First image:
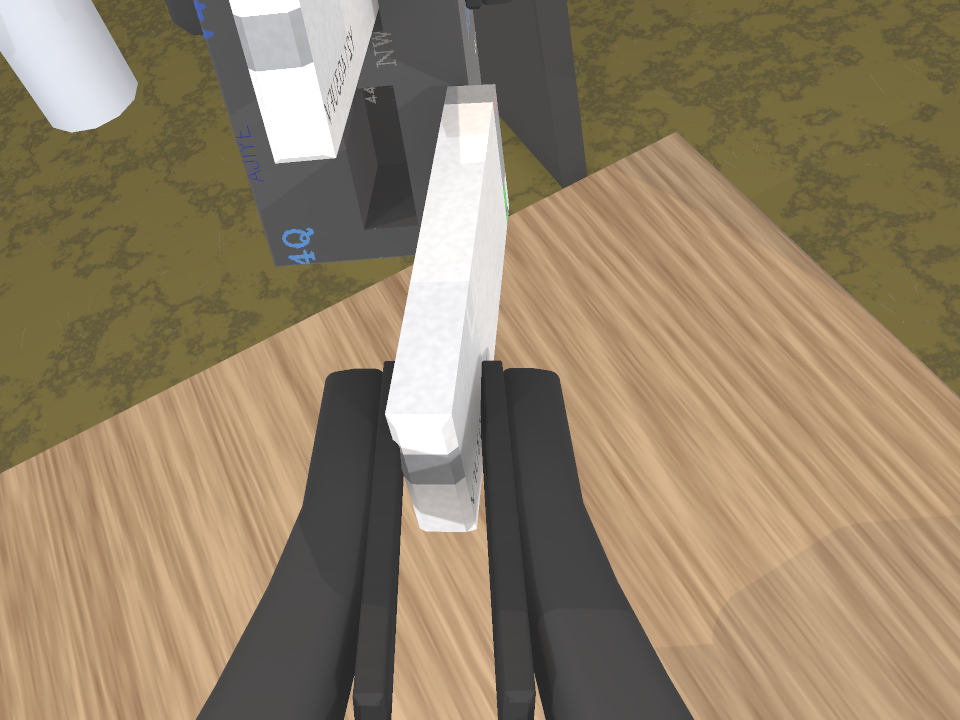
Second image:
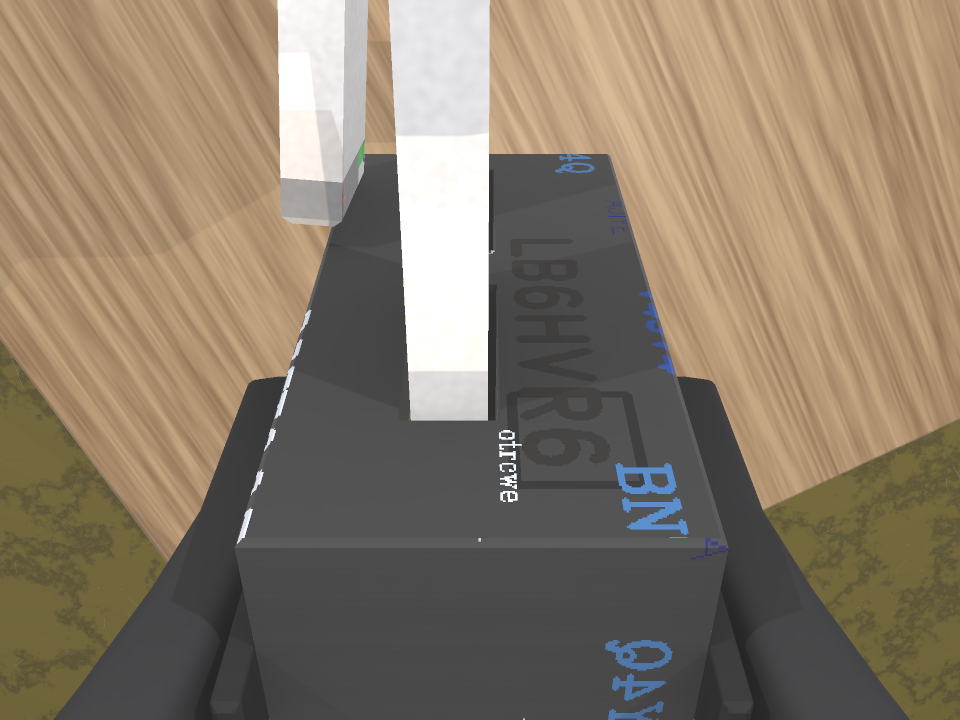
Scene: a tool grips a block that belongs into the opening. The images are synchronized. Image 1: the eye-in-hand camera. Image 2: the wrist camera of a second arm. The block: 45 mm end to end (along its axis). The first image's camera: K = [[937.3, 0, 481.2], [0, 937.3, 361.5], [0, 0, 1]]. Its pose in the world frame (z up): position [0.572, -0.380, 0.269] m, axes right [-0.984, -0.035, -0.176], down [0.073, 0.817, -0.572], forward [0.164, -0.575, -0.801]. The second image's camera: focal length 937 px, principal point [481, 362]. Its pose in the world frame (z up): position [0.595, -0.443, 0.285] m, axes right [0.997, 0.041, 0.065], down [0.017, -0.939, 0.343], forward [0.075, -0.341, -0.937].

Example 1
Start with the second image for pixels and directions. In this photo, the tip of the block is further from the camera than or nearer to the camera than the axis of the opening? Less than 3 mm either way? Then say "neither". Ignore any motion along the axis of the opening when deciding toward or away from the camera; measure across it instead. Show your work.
The second image: tip at [326, 200], opening at [459, 206]
The first image: tip at [480, 145], opening at [377, 161]
Let g be the gap along the axis, d the offset away from the second image's camera, and s the offset to the right in the second image
s ≈ -12.0 mm
In the second image it looks 0.7 mm out along the axis: 0.91 g + 0.41 d + 0.03 s = 0.7
In the first image it looks -4.4 mm out along the axis: 0.49 g + 0.78 d + 0.39 s = -4.4
Solving: g = 1.4 mm, d = -0.5 mm
Answer: neither
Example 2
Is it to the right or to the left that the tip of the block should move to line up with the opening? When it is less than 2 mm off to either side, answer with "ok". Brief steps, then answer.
Tip at [326, 200], opening at [459, 206]
Gap along the axis ≈ 1.3 mm
Pushed straight in, it lands at [327, 213]
Its miss has a component of 131.8 px to the left
Scale that way ≈ 10.94 px/mm
Offset = 131.8 / 10.94 = 12.0 mm
Answer: right
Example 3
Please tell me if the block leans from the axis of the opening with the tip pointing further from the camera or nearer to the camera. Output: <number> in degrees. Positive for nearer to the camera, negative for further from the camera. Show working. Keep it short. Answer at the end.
If it were straight, the block would be seen about 66° from end-on
It's seen about 73° from end-on
Its back end leans 73 - 66 = 7° further from the camera, so its tip points nearer to the camera
Answer: 7
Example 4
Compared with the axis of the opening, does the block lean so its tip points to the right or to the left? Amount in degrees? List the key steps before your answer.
Tip at [326, 200]
10 mm back along its center line: [326, 86]
If it were straight, that would be at [315, 90]
The difference has a component of 10.9 px to the right
At about 11.88 px/mm, that's 10.9 / 11.88 = 0.9 mm
Its back end leans asin(0.9 / 10) = 5° that way, so its tip points to the left
Answer: left, 5°
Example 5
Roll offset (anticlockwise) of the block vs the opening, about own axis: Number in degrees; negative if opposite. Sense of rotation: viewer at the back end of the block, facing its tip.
0
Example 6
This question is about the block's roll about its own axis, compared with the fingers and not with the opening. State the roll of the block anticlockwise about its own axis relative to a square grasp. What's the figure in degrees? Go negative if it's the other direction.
8
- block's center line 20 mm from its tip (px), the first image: [463, 270]
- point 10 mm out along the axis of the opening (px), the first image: [367, 208]
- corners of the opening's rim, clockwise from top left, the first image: [332, 91], [393, 85], [418, 225], [364, 229]
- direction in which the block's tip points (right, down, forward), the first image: [0.08, -0.75, 0.65]
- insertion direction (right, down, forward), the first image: [0.02, -0.65, 0.76]
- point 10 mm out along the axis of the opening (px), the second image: [457, 99]
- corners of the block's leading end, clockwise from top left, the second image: [319, 177], [355, 180], [333, 226], [292, 223]
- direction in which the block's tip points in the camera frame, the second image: [-0.08, 0.90, 0.44]
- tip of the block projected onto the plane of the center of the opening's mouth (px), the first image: [480, 139]
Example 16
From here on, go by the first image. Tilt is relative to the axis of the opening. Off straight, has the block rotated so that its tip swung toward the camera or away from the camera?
Toward the camera
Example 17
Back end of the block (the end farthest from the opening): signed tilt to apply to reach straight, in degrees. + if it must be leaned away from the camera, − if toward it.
-9°
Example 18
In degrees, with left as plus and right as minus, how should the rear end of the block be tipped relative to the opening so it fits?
-2°
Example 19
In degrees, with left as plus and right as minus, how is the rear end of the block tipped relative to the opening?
+2°
